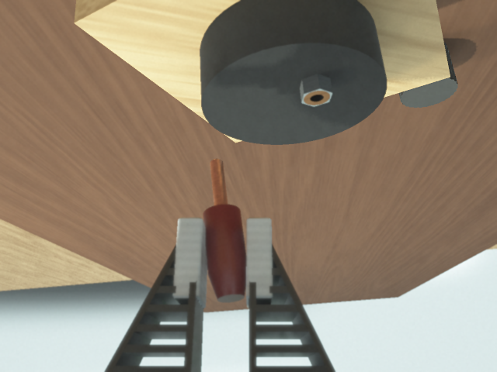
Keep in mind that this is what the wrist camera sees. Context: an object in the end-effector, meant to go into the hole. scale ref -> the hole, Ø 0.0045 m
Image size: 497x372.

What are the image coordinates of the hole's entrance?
(316, 98)

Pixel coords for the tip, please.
(216, 161)

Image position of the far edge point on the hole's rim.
(316, 101)

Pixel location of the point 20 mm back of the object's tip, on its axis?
(222, 219)

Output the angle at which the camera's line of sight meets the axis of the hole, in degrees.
59

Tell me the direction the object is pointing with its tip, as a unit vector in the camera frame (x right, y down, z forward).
[-0.13, -0.86, 0.50]

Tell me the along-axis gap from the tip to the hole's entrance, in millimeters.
20.7

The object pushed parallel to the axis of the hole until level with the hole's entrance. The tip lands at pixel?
(213, 103)

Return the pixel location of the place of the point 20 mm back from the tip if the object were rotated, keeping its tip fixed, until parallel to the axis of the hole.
(219, 223)

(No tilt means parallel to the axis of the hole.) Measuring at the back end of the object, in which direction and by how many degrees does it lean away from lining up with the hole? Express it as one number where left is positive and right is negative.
-4°

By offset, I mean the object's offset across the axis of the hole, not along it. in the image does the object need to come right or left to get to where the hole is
right

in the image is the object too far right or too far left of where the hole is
too far left

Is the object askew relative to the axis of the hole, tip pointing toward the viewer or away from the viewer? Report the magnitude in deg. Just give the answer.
9° away

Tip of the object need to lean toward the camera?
Yes

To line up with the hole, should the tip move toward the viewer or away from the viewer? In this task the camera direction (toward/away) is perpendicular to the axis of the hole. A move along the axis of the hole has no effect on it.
away

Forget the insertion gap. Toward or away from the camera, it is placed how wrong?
Too much toward the camera
